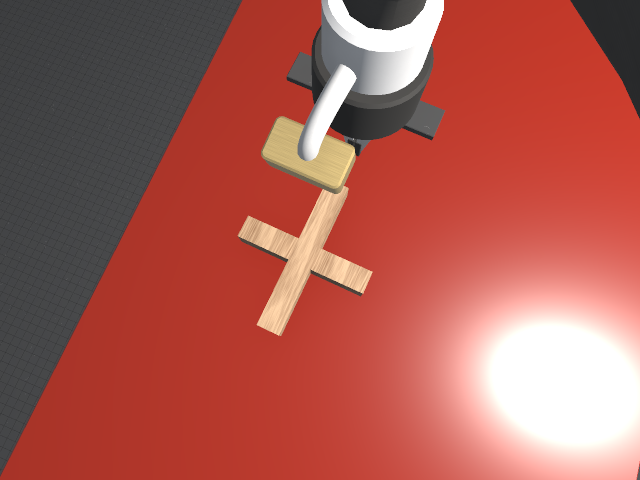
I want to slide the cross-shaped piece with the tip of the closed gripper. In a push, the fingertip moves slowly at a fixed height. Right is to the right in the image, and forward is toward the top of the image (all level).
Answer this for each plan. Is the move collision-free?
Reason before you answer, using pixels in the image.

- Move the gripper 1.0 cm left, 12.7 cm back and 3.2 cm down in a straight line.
Path of the gripper's tip: [354, 149] to [343, 284]
Height above the table: 1.4 cm to -1.9 cm
After 4.0 cm, a finger hits the cross-shaped piece at [348, 188].
Answer: No
